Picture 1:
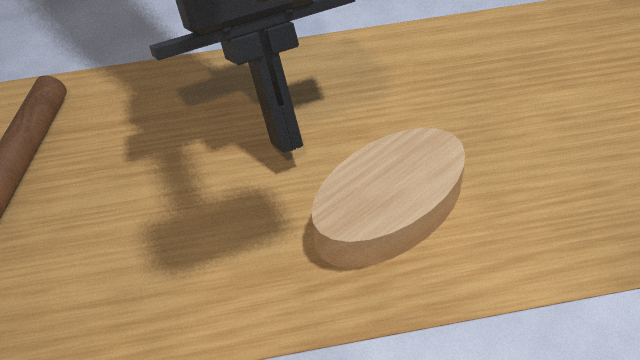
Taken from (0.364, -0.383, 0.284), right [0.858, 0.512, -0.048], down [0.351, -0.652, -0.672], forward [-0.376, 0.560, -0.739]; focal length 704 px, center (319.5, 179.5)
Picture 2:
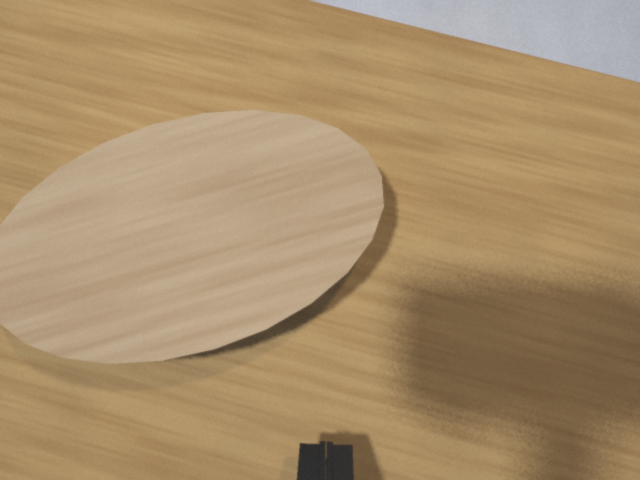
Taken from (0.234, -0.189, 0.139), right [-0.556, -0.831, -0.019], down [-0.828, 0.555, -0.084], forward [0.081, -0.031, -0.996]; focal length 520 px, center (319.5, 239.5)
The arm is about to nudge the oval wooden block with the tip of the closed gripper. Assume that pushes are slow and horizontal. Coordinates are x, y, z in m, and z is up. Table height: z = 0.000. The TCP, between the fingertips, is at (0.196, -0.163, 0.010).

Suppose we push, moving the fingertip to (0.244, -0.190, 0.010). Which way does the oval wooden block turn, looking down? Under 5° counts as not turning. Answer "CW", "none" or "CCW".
CCW

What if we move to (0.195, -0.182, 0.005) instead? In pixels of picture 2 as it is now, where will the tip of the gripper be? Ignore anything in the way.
(394, 429)
